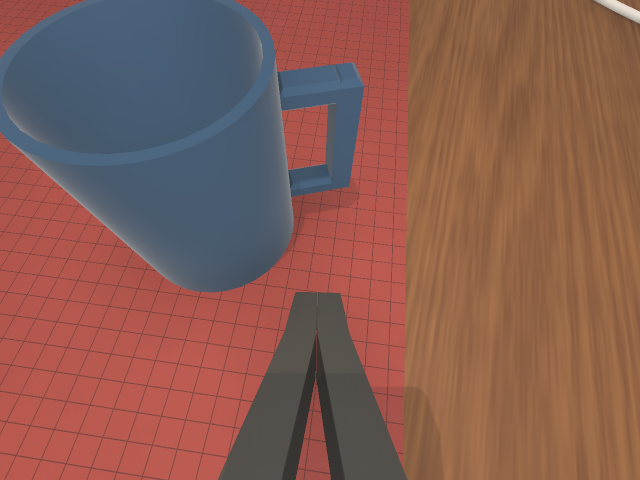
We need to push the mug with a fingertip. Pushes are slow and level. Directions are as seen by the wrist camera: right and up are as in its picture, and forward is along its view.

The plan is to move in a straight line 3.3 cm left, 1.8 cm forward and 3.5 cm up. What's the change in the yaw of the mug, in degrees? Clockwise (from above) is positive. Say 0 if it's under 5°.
0
